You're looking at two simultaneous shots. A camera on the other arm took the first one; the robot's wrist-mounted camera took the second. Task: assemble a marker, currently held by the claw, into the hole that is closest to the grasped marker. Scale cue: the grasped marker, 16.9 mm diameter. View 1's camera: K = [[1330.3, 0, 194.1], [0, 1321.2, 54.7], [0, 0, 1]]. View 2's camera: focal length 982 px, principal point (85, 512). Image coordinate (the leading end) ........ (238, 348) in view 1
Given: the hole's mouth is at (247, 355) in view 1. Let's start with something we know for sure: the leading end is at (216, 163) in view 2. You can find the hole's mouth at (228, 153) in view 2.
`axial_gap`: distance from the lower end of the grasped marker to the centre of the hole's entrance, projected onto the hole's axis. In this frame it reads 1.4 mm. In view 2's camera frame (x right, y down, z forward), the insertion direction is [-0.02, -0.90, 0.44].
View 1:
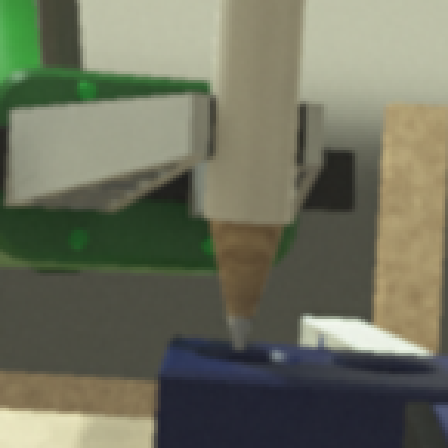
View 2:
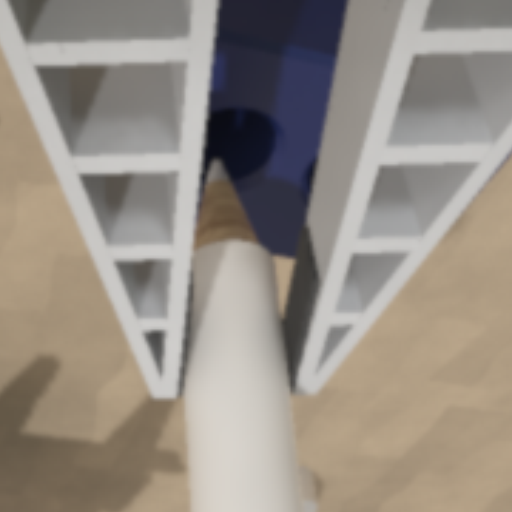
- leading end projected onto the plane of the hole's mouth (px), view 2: (215, 157)
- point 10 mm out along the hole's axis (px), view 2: (233, 194)
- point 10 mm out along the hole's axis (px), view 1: (250, 303)
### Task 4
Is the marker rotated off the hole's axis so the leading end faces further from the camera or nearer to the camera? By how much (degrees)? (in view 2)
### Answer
2° nearer
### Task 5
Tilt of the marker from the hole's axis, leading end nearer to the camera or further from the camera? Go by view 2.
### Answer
nearer
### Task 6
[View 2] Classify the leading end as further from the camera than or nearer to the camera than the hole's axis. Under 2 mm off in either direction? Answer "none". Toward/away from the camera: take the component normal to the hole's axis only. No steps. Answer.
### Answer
none
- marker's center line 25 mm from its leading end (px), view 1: (247, 217)
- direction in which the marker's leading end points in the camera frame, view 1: [-0.07, 1.00, -0.05]
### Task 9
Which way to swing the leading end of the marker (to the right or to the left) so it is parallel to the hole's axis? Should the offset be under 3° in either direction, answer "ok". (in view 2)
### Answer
ok
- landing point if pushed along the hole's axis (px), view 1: (238, 356)
